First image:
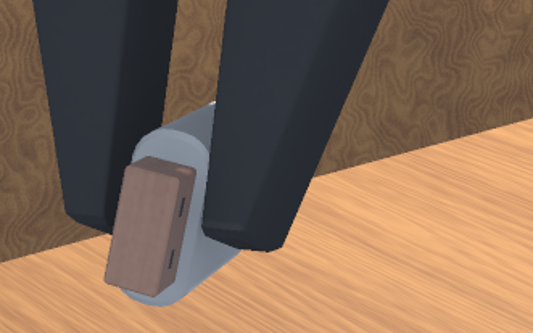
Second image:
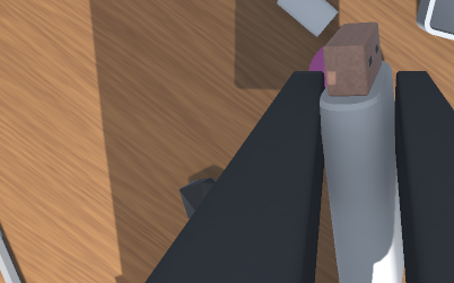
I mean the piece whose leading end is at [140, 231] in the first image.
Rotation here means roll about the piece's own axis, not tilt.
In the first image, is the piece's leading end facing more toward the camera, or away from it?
Toward
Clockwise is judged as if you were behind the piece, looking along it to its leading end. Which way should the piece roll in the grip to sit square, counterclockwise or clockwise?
Clockwise
